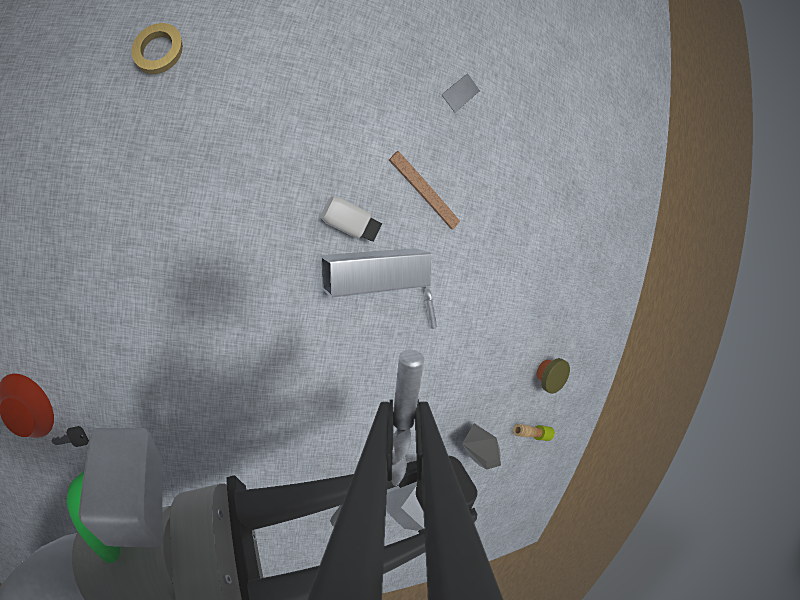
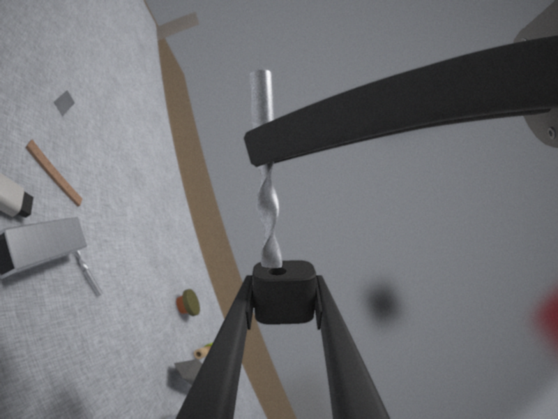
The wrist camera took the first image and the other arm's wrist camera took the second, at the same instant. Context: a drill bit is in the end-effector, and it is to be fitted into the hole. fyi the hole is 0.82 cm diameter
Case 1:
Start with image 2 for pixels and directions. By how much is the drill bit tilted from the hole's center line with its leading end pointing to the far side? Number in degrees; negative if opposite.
-5
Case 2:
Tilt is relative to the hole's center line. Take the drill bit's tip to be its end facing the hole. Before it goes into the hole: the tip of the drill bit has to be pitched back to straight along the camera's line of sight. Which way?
Away from the lens
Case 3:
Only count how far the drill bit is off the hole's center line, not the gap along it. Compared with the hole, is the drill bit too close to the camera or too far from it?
Too close
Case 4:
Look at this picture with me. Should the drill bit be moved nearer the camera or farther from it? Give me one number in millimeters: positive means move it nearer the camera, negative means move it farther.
-21.4 mm
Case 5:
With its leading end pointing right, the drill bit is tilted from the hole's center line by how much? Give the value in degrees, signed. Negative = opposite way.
3
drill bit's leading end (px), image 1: (395, 478)
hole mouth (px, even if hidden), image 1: (440, 478)
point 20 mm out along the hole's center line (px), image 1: (445, 456)
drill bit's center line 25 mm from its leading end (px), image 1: (400, 444)
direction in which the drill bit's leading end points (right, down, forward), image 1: [-0.08, 0.85, 0.51]
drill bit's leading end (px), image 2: (271, 266)
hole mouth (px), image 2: (277, 271)
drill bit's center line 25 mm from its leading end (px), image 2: (267, 195)
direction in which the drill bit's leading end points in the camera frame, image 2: [0.06, 0.99, 0.11]
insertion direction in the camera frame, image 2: [0.01, 0.98, 0.19]
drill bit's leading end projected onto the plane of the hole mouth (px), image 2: (272, 295)
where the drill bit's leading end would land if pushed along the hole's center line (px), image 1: (394, 490)
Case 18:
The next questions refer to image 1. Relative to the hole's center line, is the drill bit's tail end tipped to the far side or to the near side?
far side
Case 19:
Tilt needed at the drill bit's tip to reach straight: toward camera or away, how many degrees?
Away, 5°
